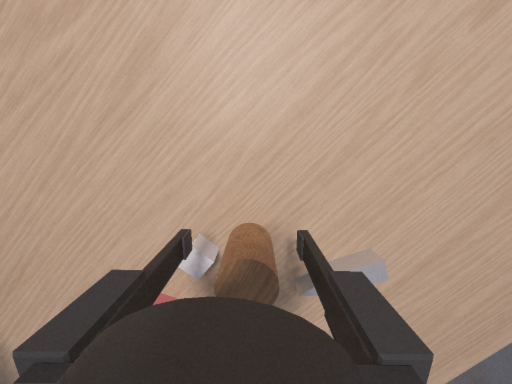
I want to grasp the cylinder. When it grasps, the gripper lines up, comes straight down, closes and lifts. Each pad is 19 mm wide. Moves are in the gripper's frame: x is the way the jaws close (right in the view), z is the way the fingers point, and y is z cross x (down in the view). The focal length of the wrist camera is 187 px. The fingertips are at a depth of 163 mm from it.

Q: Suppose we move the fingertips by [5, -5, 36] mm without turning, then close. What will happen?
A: The fingers miss it, and close on air.
